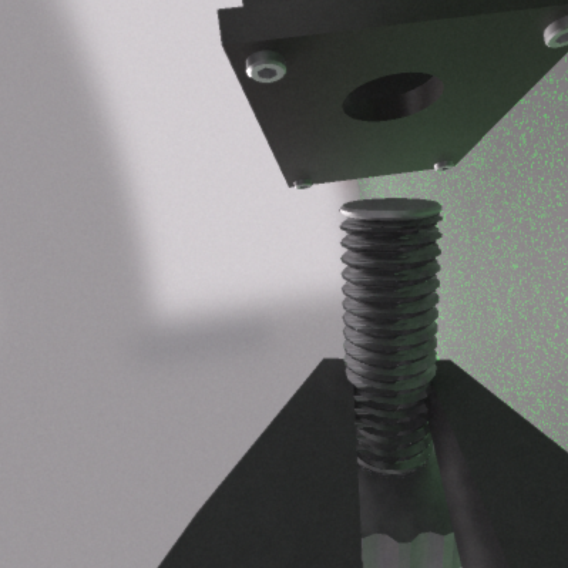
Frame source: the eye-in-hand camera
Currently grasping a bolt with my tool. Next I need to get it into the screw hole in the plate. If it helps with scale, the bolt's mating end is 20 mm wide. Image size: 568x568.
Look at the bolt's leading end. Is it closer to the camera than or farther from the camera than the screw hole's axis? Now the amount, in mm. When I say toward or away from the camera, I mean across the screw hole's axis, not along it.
8 mm closer
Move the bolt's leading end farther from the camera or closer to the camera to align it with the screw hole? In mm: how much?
8 mm farther
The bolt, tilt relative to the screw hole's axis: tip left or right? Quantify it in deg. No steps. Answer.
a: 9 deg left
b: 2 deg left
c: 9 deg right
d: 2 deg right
c
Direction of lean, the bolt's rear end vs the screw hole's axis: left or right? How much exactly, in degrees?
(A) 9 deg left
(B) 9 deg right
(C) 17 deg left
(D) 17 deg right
A
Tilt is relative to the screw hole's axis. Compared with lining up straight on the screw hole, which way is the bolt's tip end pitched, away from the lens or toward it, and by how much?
Toward the lens, 18°
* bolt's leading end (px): (390, 203)
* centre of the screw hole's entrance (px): (392, 99)
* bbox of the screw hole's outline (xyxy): [342, 72, 443, 121]
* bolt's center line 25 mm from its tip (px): (389, 324)
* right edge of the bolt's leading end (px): (438, 203)
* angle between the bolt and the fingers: 86 deg
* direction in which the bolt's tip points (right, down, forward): [-0.03, -0.95, -0.30]
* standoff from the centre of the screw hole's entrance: 23 mm
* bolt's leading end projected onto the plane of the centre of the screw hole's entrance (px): (373, 85)
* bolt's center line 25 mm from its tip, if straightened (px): (408, 334)
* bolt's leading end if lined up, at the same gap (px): (407, 207)
